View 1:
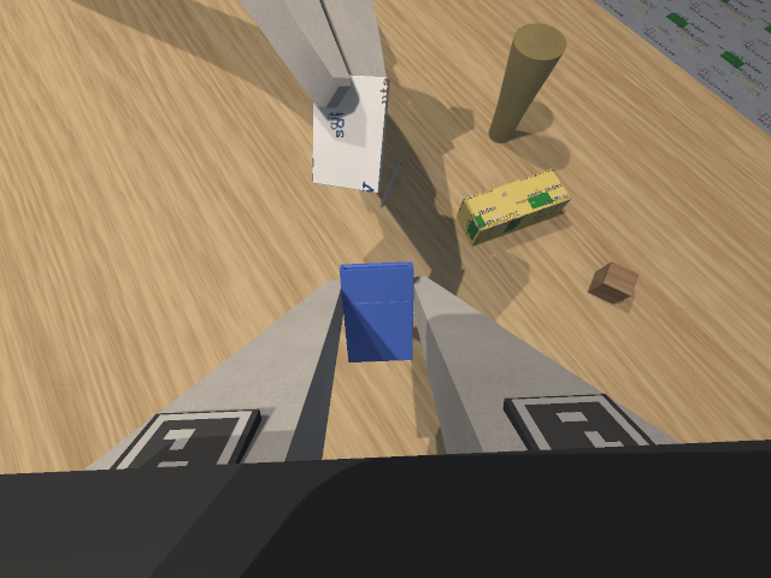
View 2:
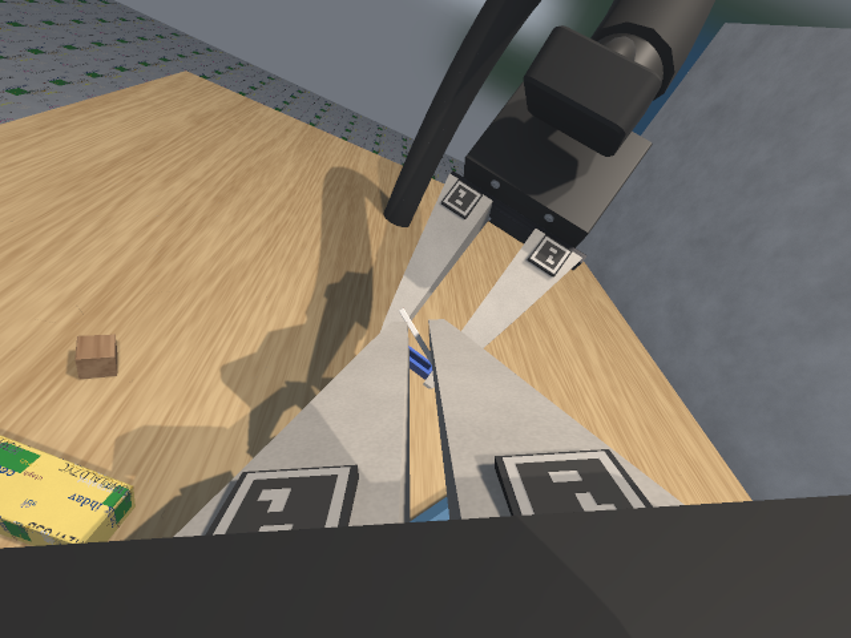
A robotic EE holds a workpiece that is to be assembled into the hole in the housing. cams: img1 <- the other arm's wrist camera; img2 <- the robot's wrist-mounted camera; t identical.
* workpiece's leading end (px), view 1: [345, 187]
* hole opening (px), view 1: [376, 266]
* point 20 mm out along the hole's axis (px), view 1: [374, 214]
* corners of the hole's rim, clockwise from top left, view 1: [344, 266], [408, 263], [409, 266], [344, 269]
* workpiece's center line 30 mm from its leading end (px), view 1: [350, 83]
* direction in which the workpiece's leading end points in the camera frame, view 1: [-0.09, 0.90, 0.42]
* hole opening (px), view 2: [410, 354]
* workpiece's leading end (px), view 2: [427, 352]
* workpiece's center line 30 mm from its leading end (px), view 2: [417, 336]
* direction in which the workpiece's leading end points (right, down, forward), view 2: [0.15, 0.27, 0.95]
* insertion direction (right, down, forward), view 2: [0.01, 0.25, 0.97]
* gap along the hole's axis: 30 mm
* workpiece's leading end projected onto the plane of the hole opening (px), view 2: [427, 361]
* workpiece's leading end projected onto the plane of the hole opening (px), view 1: [351, 269]
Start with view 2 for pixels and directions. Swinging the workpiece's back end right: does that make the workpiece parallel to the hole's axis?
yes
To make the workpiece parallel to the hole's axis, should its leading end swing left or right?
left
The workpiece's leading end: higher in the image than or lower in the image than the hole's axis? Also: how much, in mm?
lower, 4 mm
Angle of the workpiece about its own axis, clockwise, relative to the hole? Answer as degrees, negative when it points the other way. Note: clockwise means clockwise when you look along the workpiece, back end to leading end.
23
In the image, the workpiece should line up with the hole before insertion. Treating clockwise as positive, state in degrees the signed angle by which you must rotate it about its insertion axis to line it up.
-23°
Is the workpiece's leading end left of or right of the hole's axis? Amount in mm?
right, 9 mm
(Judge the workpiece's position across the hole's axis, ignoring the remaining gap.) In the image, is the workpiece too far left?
No
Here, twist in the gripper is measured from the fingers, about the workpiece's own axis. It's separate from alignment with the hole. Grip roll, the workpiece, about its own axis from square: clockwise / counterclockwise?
counterclockwise
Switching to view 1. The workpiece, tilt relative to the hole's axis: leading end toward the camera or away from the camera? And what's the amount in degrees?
toward, 3°
